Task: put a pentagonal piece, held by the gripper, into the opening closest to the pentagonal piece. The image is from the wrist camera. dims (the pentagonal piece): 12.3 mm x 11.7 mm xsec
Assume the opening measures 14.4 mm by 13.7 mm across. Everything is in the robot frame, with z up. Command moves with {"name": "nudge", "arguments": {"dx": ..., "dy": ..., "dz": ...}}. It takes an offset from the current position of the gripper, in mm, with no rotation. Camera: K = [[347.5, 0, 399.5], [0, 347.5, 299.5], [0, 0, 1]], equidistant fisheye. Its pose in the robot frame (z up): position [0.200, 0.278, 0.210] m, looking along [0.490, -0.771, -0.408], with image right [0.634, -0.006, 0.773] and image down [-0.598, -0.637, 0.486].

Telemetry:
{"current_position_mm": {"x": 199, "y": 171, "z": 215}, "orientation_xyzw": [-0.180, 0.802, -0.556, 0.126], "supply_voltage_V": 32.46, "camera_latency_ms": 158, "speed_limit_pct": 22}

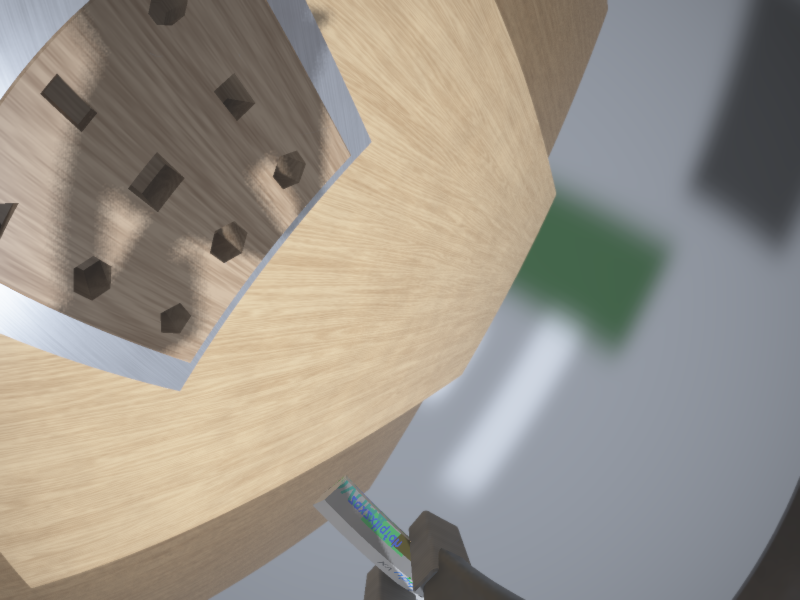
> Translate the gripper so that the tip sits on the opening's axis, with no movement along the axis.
{"name": "nudge", "arguments": {"dx": -2, "dy": -2, "dz": 0}}

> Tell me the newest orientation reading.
[-0.180, 0.802, -0.556, 0.126]

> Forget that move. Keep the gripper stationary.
{"name": "nudge", "arguments": {"dx": 0, "dy": 0, "dz": 0}}
